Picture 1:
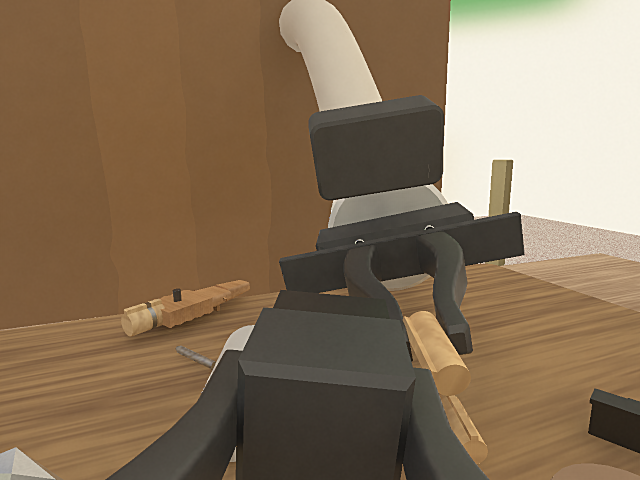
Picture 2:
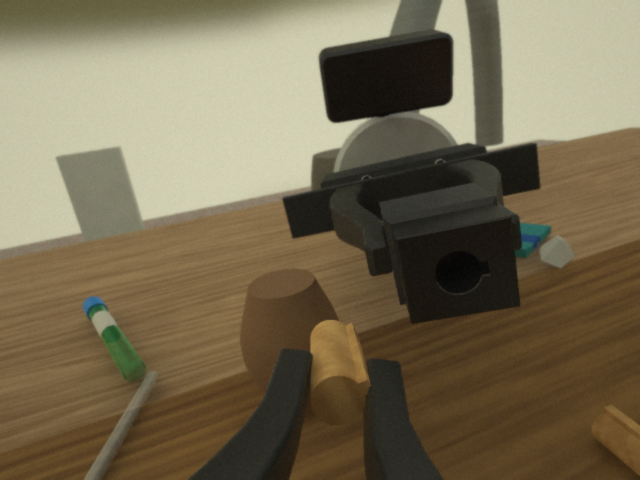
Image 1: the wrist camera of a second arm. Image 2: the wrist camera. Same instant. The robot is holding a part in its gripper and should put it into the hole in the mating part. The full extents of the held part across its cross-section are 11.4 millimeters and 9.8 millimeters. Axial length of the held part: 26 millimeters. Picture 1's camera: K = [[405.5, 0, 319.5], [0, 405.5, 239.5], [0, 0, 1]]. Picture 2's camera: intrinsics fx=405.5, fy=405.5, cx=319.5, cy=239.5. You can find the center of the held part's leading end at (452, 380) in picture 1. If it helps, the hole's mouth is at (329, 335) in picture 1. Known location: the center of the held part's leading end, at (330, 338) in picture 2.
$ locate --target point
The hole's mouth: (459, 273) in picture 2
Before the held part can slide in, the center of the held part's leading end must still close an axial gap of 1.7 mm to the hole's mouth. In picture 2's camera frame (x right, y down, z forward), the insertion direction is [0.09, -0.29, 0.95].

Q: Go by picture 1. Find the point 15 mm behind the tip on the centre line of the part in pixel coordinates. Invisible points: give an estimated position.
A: (433, 345)

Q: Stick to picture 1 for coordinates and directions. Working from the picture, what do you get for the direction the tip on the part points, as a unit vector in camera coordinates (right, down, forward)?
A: [0.07, 0.35, -0.94]

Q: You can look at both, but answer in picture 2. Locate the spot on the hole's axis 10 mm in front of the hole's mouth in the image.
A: (470, 291)

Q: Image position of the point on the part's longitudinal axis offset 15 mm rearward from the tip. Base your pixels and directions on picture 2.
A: (334, 369)

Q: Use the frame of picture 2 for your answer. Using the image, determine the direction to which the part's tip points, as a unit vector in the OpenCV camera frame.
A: [-0.03, -0.18, 0.98]

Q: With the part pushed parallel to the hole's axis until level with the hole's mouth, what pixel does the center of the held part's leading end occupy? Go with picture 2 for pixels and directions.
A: (330, 335)

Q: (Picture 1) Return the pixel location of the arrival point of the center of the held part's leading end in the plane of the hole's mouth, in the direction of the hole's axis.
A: (453, 384)

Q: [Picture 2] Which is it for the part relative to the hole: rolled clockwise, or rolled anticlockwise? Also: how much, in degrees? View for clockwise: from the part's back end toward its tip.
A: anticlockwise, 14°

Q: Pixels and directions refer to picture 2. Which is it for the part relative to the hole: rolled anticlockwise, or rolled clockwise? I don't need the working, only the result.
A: anticlockwise

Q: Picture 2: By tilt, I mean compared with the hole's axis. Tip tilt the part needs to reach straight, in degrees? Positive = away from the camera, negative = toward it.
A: -5°

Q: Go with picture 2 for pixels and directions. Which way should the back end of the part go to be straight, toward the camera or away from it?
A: Away from the camera, by 5°.

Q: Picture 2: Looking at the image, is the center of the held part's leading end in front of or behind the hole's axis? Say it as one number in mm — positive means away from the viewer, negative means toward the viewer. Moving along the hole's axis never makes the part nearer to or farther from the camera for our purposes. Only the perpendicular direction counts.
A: +11

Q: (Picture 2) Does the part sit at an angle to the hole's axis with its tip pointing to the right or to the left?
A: left

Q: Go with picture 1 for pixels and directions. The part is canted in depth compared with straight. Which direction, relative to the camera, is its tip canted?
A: Away from the camera

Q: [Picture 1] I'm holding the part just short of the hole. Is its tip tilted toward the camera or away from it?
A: Away from the camera.
